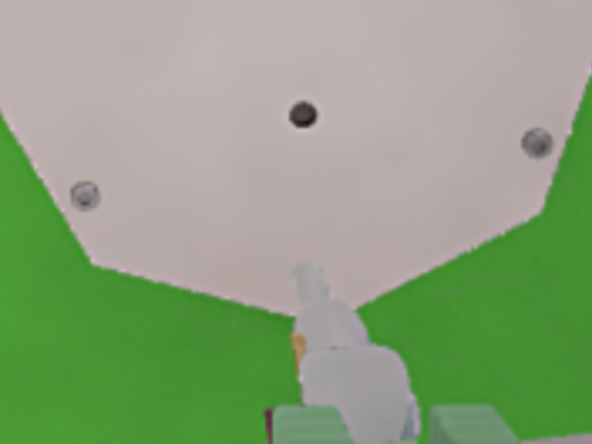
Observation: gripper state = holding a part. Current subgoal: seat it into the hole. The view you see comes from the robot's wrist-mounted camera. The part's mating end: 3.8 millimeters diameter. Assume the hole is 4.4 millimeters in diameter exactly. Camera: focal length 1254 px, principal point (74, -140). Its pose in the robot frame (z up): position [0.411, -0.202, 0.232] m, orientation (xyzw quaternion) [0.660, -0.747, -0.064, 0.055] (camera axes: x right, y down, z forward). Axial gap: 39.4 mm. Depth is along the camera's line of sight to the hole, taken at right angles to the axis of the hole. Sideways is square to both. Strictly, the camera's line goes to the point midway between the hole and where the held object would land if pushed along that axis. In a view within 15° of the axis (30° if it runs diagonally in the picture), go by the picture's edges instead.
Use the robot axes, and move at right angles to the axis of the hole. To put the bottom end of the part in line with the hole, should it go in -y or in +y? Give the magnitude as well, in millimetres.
-y, 7.0 mm
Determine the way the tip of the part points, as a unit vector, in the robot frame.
[0.00, 0.00, -1.00]
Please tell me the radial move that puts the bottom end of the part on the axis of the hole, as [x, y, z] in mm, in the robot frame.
[4.4, -7.0, 0.0]
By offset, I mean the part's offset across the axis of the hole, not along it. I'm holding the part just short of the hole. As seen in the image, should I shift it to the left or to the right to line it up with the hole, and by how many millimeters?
To the right, 8.0 mm
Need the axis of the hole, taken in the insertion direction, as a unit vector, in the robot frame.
[0.00, 0.00, -1.00]
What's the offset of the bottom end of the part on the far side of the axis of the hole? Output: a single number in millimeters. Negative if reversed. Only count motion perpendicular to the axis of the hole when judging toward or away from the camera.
2.3
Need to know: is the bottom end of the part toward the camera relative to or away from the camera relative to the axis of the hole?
away
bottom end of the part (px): (306, 274)
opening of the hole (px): (303, 115)
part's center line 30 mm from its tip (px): (361, 424)
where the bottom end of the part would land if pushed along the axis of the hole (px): (260, 147)
